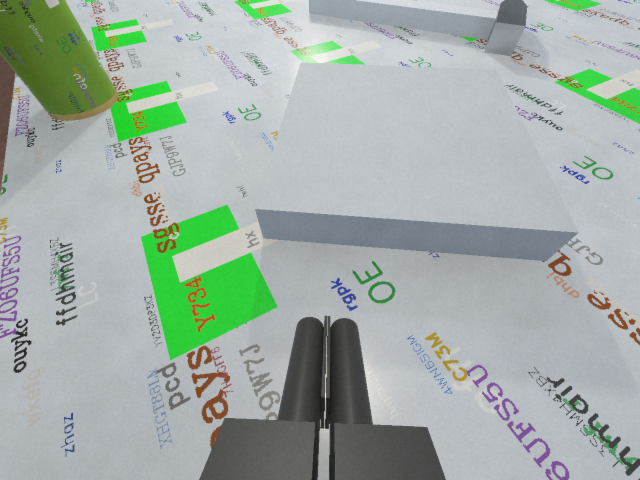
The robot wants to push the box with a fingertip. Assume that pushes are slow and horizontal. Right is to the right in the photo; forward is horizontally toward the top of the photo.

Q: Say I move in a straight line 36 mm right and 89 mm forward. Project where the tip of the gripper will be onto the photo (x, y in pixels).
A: (386, 178)

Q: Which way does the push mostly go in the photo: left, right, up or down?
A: up

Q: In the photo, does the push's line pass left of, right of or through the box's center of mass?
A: Through it

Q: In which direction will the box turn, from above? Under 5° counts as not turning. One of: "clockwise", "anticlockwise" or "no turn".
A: no turn
